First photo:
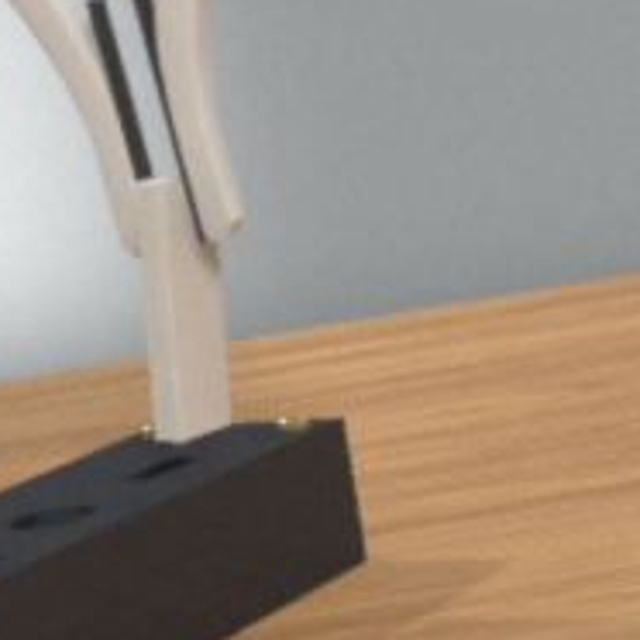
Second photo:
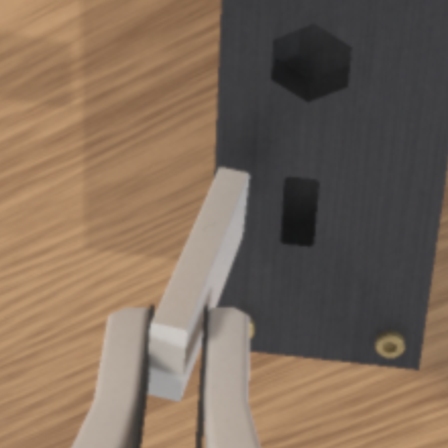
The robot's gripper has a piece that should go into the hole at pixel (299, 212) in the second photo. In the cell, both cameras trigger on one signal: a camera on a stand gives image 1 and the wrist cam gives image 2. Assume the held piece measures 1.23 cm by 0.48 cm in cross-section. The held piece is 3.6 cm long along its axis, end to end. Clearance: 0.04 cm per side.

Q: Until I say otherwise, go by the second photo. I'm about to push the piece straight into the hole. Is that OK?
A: No. Swing the piece's tail end 6 degrees right, pivoting on its tip. Roll it 3 degrees counterclockwise, as seen from its tail end. Move the piece 10.8 mm right and 3.9 mm away from the camera. Then slide it straight in.
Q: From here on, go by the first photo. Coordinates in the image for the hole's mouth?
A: (160, 468)
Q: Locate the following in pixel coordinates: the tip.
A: (193, 431)
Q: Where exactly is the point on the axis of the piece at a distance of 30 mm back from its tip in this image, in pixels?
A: (177, 220)
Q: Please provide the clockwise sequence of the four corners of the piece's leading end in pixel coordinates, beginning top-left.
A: (154, 439), (205, 420), (232, 423), (181, 442)
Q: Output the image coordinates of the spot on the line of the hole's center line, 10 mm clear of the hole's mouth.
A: (148, 402)
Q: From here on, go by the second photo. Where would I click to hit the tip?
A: (230, 203)
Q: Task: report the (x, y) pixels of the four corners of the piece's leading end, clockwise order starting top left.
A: (218, 167), (249, 173), (242, 238), (212, 231)
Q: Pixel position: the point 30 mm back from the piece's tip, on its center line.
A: (178, 331)
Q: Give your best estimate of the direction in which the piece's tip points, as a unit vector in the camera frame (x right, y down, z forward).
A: [0.21, -0.46, 0.86]
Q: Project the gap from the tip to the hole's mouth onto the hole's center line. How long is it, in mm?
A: 6.3 mm
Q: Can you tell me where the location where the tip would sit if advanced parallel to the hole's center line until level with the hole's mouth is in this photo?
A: (235, 180)
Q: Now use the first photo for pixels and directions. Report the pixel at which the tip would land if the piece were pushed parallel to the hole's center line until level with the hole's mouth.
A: (201, 474)
